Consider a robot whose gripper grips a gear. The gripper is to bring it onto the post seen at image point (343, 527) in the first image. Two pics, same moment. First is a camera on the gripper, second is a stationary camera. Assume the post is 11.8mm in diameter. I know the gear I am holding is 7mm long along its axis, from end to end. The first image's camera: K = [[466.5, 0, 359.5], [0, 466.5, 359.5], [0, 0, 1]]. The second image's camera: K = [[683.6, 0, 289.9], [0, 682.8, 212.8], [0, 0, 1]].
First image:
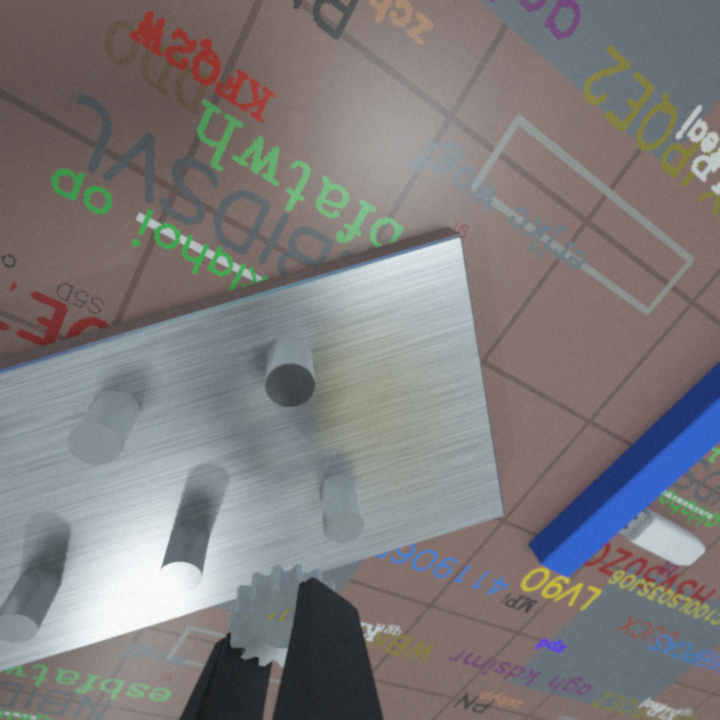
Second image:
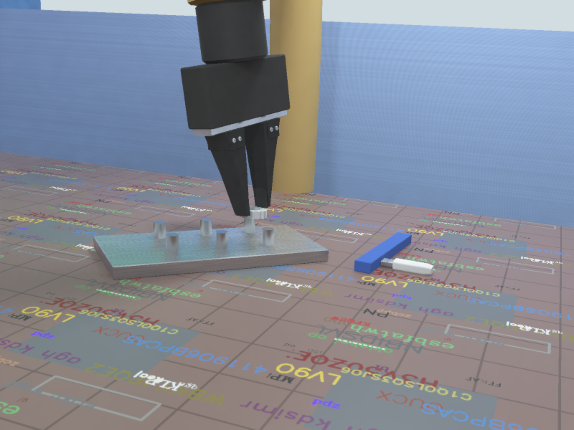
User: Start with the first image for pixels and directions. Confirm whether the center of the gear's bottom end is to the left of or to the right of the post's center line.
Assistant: left
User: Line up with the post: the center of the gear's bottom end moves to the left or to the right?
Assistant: right
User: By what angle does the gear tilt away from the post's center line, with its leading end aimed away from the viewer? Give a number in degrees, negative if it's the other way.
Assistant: 1
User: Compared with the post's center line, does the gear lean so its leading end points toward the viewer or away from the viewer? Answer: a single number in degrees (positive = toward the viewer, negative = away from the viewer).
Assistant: -1
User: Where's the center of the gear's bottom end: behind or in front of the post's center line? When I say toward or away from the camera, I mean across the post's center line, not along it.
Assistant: behind
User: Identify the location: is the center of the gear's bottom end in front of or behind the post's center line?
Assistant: behind
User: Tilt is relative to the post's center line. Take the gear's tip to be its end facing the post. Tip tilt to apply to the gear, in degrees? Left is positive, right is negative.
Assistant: -2°
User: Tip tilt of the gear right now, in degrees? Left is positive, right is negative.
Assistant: +2°
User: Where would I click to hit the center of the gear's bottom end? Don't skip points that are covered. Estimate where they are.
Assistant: (285, 603)
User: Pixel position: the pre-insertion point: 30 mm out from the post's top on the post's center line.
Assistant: (358, 625)
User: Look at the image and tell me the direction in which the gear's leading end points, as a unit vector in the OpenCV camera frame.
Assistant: [-0.17, -0.39, 0.90]
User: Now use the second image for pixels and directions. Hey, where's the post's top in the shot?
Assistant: (268, 228)
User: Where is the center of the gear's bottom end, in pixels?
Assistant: (252, 216)
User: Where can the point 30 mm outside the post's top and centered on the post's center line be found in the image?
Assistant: (269, 198)
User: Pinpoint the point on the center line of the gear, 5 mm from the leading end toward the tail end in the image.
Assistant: (253, 211)
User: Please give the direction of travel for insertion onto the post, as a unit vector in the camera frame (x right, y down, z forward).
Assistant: [-0.06, 0.97, 0.23]
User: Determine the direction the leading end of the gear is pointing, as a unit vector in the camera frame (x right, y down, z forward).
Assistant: [-0.08, 0.98, 0.20]
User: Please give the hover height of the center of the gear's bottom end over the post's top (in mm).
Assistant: 14.7
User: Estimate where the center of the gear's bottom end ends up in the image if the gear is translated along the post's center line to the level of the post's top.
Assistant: (252, 230)
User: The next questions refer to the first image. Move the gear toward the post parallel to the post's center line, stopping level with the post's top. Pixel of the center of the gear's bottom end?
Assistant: (285, 557)
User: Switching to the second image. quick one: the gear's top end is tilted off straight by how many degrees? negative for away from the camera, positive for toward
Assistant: -2°
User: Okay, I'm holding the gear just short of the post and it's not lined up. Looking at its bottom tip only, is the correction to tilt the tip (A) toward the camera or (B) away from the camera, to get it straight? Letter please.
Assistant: B
